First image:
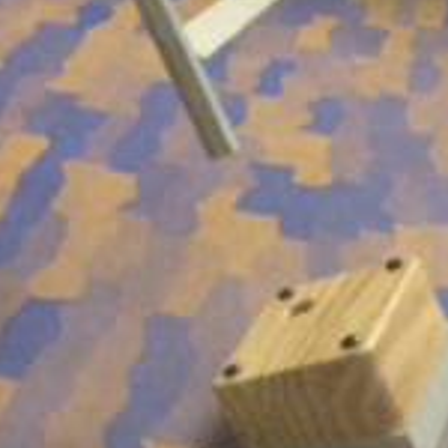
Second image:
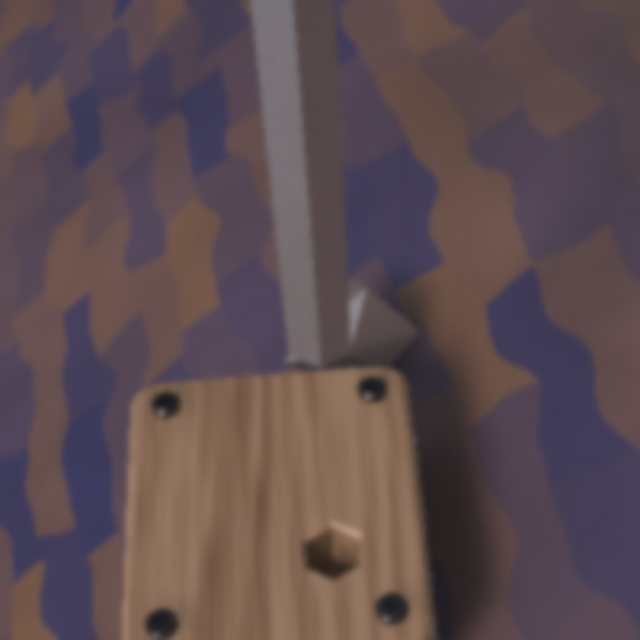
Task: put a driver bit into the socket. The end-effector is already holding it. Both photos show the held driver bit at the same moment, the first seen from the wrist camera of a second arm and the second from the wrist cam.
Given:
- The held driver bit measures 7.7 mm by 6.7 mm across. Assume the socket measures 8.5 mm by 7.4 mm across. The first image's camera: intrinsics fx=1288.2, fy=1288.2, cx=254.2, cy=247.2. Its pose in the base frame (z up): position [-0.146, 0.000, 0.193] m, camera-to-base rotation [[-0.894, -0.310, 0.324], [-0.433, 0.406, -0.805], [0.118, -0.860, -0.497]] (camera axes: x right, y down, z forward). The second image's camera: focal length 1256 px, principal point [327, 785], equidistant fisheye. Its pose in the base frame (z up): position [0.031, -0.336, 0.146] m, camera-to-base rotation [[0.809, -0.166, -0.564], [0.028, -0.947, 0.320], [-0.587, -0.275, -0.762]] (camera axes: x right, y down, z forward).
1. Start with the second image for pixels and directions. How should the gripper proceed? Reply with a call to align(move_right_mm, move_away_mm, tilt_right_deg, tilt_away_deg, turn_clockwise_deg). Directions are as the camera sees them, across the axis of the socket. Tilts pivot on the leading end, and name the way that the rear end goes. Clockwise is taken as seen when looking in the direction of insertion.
align(-0.2, 0.2, 0, 0, 0)
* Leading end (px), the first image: [224, 154]
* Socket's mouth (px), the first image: [299, 308]
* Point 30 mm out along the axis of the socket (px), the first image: [247, 200]
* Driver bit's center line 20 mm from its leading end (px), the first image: [188, 77]
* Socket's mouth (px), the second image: [332, 550]
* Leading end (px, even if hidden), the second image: [319, 343]
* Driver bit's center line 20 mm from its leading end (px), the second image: [309, 208]
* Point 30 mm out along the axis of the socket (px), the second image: [322, 413]
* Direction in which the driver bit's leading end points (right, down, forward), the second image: [0.04, 0.37, 0.93]
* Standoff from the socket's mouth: 43 mm
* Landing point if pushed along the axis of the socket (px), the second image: [334, 551]
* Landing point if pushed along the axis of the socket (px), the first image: [298, 308]

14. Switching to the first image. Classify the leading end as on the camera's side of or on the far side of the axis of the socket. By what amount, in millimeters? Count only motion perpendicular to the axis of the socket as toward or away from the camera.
0 mm
